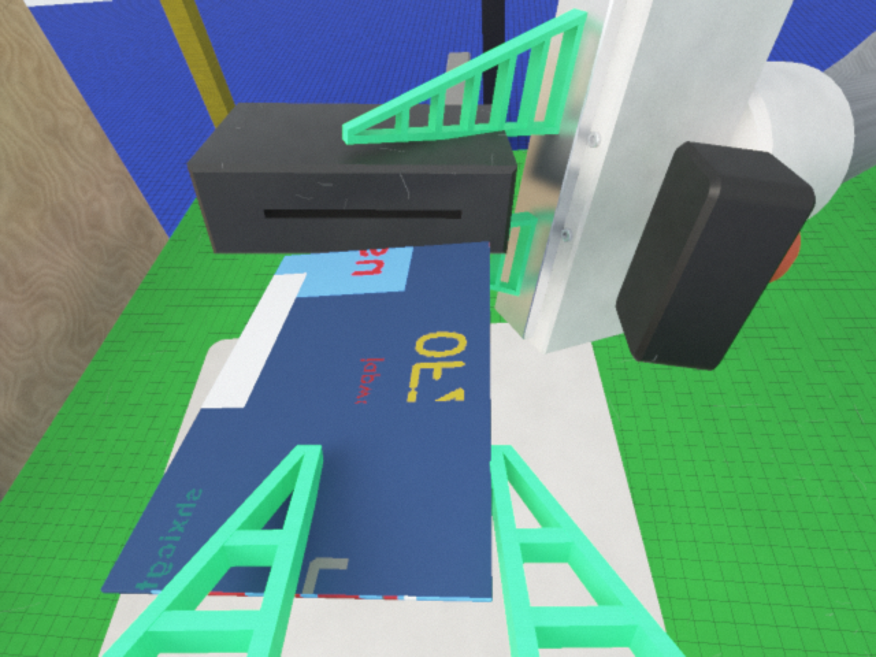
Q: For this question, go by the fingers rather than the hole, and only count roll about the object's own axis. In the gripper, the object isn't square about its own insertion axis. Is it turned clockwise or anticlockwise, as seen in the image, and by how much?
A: anticlockwise, 8°

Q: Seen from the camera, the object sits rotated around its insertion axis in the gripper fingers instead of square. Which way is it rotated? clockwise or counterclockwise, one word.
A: counterclockwise

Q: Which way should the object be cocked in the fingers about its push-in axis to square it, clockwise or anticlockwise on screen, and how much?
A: clockwise, 8°

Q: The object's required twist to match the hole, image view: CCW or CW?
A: CW

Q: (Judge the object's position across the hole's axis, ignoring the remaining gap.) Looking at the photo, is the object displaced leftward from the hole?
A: No

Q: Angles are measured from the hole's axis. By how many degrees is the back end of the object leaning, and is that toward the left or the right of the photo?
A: 6°, toward the left.
